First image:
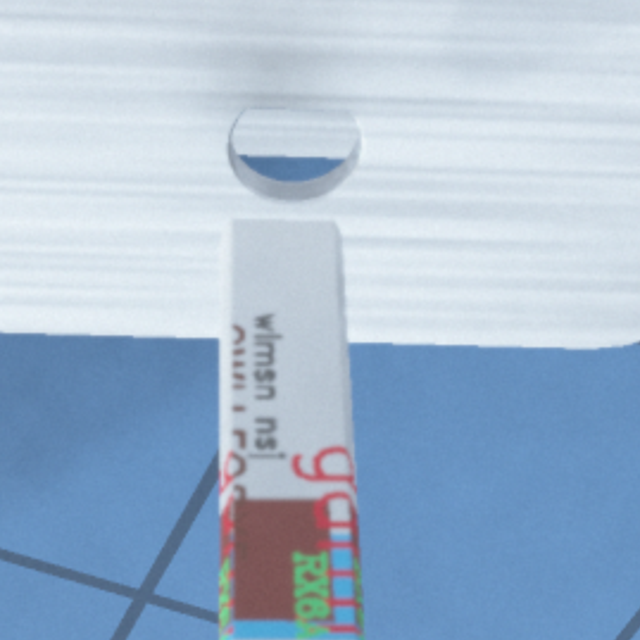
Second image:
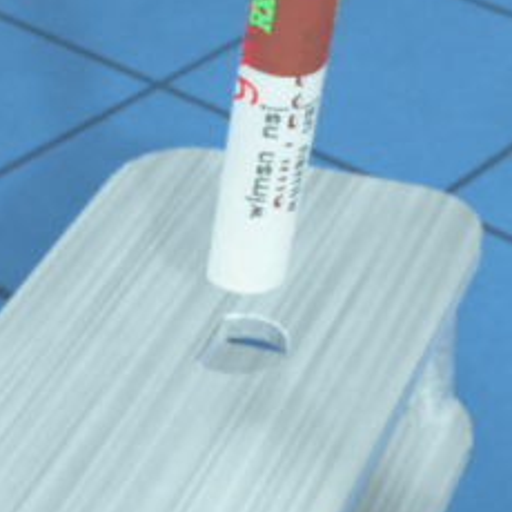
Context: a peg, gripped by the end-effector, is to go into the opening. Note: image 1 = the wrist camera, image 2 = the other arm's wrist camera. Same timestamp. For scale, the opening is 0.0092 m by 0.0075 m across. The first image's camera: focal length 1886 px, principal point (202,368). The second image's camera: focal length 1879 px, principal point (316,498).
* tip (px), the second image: (242,266)
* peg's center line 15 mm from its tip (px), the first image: (286,416)
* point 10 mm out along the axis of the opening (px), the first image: (302,227)
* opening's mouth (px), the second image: (239,343)
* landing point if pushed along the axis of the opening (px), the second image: (246,353)
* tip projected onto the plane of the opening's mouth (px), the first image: (276,161)
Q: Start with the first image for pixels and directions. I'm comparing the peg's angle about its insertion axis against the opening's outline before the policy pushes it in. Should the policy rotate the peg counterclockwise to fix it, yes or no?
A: No.
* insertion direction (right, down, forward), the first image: [0.00, -0.62, 0.78]
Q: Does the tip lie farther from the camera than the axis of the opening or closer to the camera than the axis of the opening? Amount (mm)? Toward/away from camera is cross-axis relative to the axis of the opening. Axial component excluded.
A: 1.0 mm farther
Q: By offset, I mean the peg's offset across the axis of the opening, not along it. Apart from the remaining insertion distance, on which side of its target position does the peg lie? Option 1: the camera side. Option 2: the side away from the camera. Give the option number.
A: 2
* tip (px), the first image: (281,241)
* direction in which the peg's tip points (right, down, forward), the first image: [0.01, -0.76, 0.65]
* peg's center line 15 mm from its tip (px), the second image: (265,130)
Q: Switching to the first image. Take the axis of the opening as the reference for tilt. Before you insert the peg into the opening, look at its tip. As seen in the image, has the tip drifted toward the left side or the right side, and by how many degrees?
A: The right side, 2 degrees
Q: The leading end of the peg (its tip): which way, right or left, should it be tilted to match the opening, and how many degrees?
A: Left, 2°
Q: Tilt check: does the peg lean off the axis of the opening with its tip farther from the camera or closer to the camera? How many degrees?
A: 11° closer
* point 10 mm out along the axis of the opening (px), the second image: (235,256)
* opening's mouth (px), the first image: (296,147)
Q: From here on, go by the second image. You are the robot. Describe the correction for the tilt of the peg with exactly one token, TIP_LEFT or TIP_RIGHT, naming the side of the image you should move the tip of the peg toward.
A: TIP_RIGHT
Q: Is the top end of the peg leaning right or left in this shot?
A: Right.
